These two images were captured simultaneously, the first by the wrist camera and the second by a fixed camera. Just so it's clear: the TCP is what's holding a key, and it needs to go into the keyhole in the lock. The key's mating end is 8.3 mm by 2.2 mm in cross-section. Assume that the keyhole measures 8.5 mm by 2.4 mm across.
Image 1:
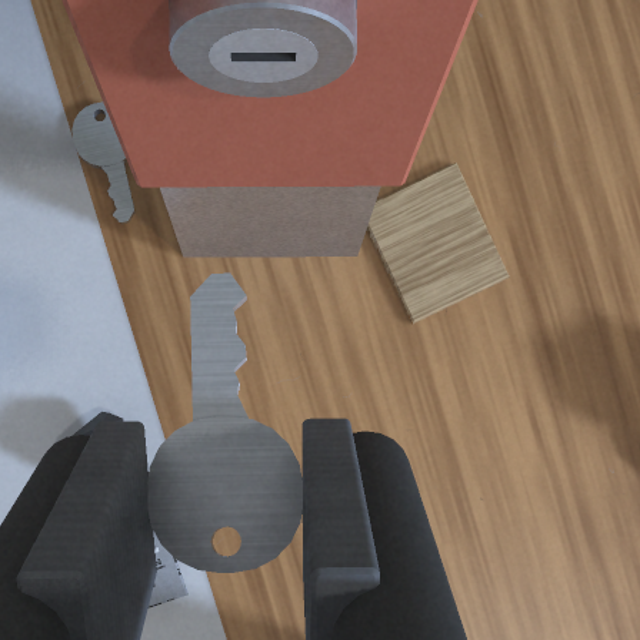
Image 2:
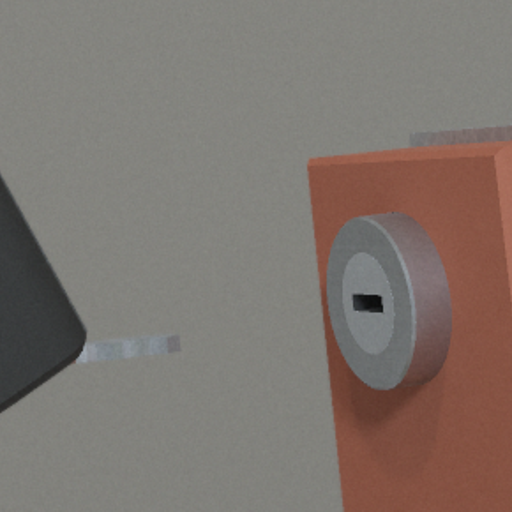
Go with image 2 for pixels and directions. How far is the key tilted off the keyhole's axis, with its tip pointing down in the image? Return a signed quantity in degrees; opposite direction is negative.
2
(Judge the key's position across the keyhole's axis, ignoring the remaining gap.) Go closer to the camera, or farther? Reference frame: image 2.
Closer.
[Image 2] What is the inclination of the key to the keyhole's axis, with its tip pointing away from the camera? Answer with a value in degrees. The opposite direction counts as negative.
1
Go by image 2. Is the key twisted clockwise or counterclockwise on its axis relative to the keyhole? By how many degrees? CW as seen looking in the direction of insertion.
Counterclockwise, 1°
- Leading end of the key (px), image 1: (221, 275)
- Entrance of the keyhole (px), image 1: (263, 56)
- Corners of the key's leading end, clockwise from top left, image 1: (211, 273), (230, 273), (231, 277), (212, 278)
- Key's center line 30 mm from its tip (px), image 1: (226, 499)
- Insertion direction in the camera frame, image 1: [-0.01, -1.00, -0.03]
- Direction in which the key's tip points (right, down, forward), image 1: [-0.02, -1.00, -0.01]
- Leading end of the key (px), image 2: (176, 342)
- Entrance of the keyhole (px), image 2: (367, 303)
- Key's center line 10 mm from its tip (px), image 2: (110, 349)
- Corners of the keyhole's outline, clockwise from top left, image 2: (351, 293), (382, 295), (383, 313), (353, 310)
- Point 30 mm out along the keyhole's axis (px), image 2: (178, 330)
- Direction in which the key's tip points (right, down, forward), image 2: [0.90, 0.00, 0.43]
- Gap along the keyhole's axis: 27.8 mm
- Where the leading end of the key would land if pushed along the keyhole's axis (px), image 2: (348, 317)
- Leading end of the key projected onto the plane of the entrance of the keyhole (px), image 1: (219, 65)
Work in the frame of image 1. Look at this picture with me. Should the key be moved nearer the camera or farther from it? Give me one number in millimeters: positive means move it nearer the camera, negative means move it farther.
+2.3 mm
